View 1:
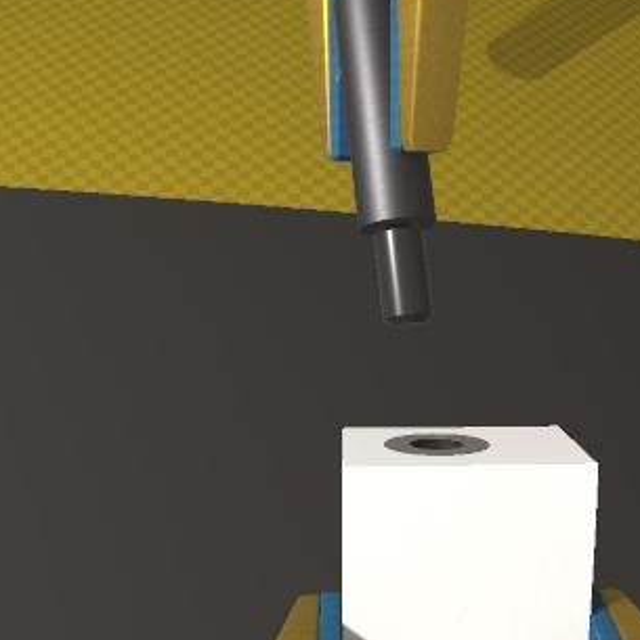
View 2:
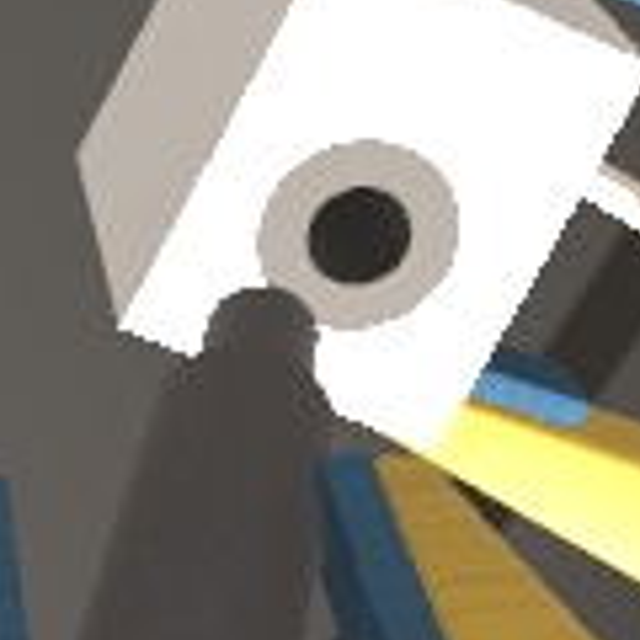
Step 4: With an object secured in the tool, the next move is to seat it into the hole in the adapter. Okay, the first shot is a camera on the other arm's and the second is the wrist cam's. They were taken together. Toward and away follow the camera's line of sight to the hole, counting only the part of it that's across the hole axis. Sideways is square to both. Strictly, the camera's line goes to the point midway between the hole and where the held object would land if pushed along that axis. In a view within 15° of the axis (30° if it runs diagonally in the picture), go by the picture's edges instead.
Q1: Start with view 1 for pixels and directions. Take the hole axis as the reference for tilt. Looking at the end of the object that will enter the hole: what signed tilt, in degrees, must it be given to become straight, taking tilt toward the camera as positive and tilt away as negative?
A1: -12.3°
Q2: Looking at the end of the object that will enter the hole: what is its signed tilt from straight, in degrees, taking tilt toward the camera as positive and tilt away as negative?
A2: 12.3°
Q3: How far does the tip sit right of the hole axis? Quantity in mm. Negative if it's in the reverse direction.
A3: -3.1
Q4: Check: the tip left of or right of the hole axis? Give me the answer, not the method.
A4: left
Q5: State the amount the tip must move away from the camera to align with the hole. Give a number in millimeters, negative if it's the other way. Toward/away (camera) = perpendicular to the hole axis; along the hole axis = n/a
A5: -6.3
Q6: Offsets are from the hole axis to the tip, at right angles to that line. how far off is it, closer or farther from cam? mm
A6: farther, 6.3 mm
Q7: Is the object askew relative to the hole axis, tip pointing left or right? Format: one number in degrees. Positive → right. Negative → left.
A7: +6.8
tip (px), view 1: [409, 324]
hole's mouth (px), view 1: [436, 444]
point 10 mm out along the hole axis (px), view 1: [437, 349]
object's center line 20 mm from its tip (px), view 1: [388, 149]
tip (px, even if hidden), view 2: [263, 329]
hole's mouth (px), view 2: [359, 236]
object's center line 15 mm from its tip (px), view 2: [231, 475]
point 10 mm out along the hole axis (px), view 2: [397, 315]
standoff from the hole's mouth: 11.9 mm
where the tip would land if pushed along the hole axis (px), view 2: [227, 233]
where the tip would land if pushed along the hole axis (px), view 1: [408, 432]
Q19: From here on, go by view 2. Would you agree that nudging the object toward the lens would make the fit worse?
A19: Yes
